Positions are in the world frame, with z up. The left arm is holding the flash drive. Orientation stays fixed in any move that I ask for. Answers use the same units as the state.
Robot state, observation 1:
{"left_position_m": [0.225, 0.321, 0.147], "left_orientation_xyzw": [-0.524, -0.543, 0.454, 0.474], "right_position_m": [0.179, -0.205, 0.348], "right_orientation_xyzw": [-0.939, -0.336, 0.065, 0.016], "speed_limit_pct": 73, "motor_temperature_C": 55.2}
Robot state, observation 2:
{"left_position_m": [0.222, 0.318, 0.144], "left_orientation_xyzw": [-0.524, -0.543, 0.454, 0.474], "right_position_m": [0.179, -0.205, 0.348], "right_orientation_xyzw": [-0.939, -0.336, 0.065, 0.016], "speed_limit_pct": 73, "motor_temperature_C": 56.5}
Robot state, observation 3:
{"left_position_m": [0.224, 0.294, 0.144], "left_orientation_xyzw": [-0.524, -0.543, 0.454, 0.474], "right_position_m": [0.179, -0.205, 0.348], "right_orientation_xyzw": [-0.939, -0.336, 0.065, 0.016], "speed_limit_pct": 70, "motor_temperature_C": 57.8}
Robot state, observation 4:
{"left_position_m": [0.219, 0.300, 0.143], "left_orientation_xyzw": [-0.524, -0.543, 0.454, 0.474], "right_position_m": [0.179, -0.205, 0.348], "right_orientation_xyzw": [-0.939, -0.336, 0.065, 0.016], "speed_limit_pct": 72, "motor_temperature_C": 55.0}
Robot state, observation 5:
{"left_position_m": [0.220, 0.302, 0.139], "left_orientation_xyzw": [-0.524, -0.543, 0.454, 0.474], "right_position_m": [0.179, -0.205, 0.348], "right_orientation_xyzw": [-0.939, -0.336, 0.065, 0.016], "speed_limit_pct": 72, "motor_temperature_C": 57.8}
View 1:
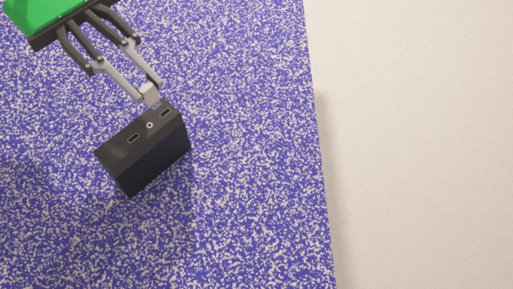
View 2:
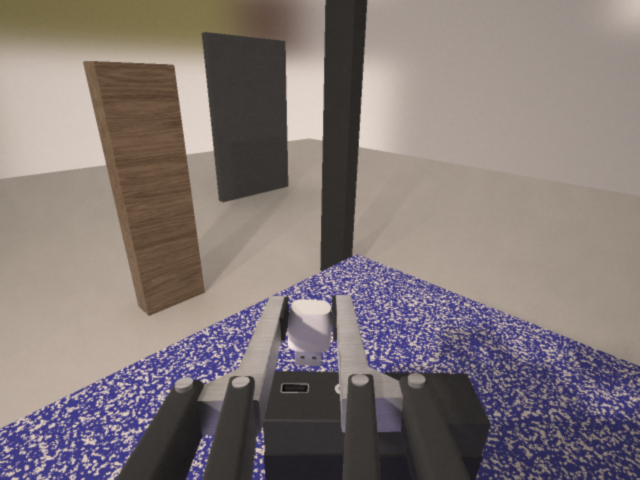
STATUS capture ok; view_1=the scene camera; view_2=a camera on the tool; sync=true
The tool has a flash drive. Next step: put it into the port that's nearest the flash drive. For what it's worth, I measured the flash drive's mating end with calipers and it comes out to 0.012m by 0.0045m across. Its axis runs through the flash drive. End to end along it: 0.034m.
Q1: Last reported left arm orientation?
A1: [-0.524, -0.543, 0.454, 0.474]
